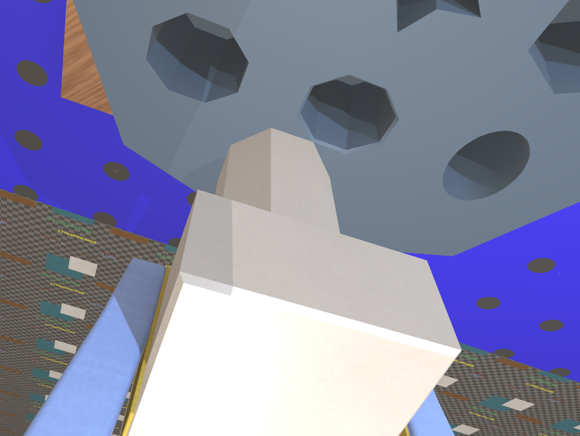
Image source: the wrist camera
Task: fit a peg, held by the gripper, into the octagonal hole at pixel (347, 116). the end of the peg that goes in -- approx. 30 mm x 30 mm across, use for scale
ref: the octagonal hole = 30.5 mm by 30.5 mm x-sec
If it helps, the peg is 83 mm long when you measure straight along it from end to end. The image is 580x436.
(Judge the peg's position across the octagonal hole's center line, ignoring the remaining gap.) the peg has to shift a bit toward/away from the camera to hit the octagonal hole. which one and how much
away, 8 mm
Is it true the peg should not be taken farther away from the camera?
No
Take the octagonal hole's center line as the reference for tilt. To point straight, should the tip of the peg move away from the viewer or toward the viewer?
toward
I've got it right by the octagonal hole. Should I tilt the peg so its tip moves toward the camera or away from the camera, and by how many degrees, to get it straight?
Tip toward the camera, 19°
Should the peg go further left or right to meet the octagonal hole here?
right
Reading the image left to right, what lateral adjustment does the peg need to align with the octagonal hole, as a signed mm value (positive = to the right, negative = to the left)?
+20 mm
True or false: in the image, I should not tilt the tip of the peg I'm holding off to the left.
True
